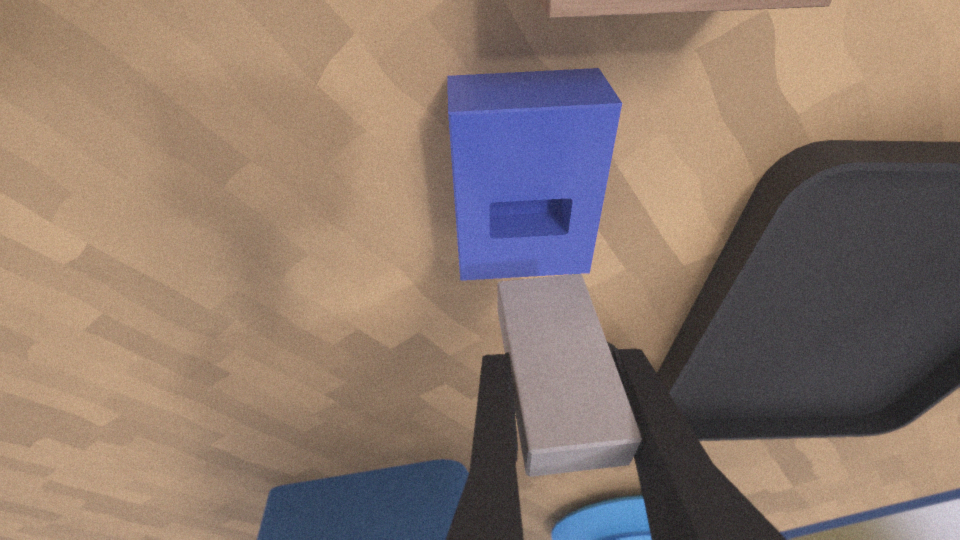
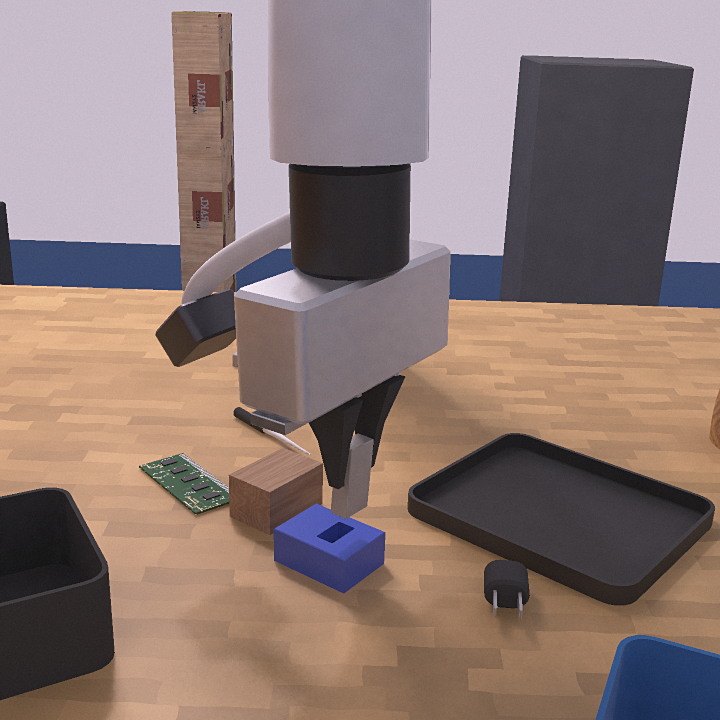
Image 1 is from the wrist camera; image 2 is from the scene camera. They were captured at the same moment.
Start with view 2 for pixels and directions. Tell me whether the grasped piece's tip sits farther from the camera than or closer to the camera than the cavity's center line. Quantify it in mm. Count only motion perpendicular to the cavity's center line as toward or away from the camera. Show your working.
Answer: View 2: tip at (348, 509), cavity at (335, 532)
View 1: tip at (538, 291), cavity at (530, 219)
Let g be the gap along the axis, d the offset away from view 2's camera, and s the offset to the right in view 2
s ≈ 6.9 mm
In view 2 it looks 12.1 mm out along the axis: 0.85 g + 0.52 d = 12.1
In view 1 it looks -1.9 mm across the axis (right is positive): 0.91 d + 0.41 s = -1.9
Solving: g = 17.4 mm, d = -5.2 mm
Answer: 5.2 mm closer
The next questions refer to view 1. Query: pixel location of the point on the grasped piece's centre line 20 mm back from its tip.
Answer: (556, 361)
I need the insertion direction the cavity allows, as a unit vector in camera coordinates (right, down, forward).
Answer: [-0.05, -0.68, 0.73]
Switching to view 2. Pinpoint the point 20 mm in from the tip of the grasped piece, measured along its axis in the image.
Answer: (351, 476)
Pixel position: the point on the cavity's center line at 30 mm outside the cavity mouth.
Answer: (337, 484)
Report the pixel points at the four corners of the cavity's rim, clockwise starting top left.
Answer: (315, 536), (339, 521), (355, 528), (332, 543)
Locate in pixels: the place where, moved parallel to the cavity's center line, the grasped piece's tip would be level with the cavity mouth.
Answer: (348, 537)
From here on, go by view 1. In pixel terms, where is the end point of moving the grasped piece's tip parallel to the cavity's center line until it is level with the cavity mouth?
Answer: (528, 245)
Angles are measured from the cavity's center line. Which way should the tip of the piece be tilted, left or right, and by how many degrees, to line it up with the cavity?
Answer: Right, 2 degrees
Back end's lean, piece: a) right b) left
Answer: a
